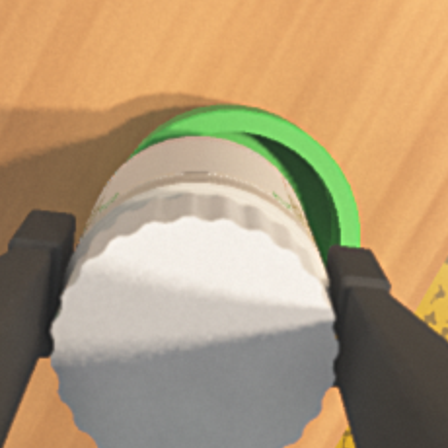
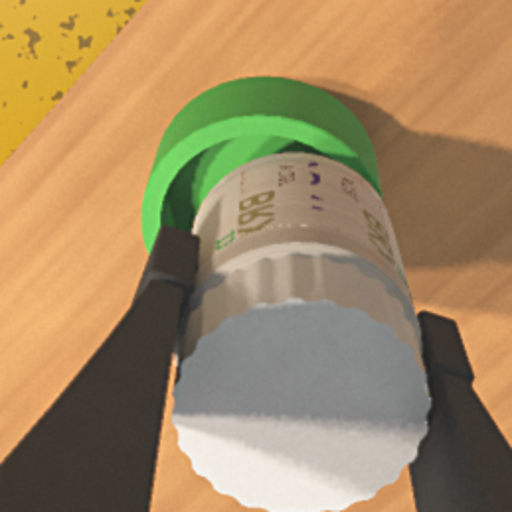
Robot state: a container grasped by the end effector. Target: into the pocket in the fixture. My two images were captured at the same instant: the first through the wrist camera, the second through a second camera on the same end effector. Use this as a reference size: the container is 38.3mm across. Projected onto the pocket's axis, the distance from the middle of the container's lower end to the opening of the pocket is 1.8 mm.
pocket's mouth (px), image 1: (232, 240)
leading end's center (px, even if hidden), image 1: (199, 239)
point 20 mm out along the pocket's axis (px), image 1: (236, 265)
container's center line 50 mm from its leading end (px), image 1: (195, 351)
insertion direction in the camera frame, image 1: [-0.08, -0.19, 0.98]
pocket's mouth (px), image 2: (262, 226)
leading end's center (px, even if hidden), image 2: (292, 240)
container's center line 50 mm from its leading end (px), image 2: (300, 406)
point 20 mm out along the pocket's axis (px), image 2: (258, 288)
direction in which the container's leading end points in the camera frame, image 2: [0.00, -0.31, 0.95]
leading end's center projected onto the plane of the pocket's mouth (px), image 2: (292, 235)
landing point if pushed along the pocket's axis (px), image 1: (199, 237)

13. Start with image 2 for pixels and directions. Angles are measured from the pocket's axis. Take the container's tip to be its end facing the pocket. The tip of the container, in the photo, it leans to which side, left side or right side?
left

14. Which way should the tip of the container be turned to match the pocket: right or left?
Right

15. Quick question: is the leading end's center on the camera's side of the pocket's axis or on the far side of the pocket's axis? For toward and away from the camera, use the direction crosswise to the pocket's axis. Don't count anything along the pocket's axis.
far side

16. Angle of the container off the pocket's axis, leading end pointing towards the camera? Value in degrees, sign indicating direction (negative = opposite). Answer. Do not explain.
-5.1

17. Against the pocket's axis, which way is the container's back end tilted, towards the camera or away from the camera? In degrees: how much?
towards, 5.1°
